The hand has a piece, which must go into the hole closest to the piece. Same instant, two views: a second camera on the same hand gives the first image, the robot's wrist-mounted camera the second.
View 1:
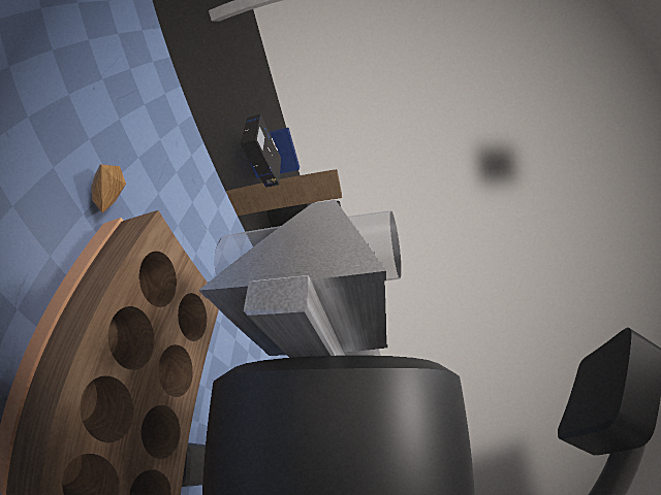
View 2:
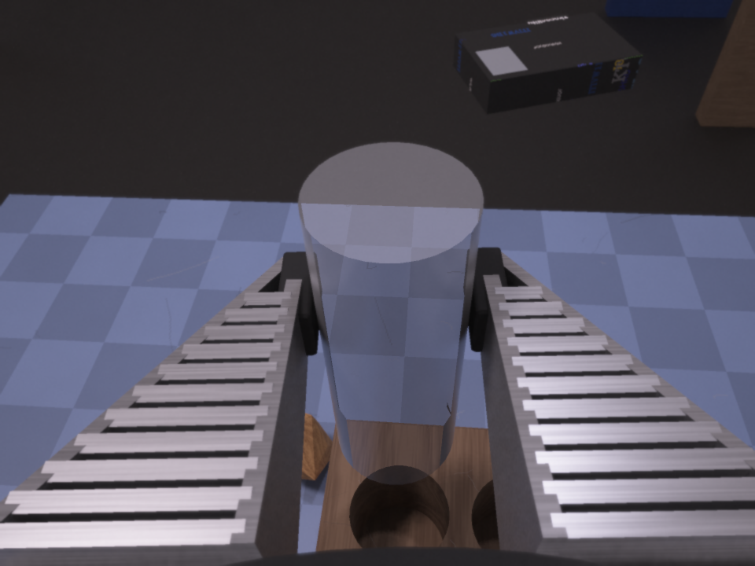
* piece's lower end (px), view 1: [229, 265]
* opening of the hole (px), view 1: [159, 279]
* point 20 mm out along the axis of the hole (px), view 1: [187, 276]
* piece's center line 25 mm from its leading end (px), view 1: [281, 259]
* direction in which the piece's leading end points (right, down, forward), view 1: [-0.98, 0.13, 0.13]
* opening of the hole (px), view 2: [399, 512]
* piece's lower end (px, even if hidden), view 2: [395, 431]
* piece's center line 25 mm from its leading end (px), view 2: [394, 372]
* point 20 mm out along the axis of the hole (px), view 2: [398, 483]
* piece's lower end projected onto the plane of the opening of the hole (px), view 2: [397, 503]
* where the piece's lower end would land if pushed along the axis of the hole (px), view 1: [160, 274]
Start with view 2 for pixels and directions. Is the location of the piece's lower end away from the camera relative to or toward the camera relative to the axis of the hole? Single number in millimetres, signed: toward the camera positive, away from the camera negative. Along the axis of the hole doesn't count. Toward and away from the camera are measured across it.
-2.8
